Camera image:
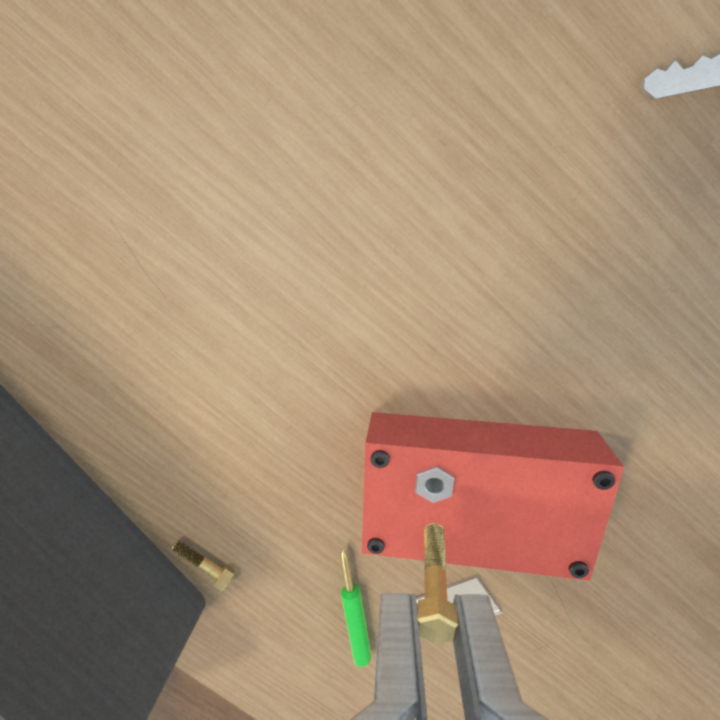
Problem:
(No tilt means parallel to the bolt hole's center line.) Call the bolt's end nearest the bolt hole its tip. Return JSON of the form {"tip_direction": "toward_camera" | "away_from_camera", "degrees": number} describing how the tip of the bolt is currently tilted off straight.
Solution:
{"tip_direction": "toward_camera", "degrees": 2.1}
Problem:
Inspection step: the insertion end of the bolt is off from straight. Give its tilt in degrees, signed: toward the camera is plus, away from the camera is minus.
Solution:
2.1°
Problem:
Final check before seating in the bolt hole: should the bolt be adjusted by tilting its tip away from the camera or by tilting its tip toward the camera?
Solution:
It should be adjusted by tilting its tip 2.1° away from the camera.
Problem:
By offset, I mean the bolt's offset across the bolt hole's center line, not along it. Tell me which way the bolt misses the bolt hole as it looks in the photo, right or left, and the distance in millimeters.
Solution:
Left, 0.8 millimeters
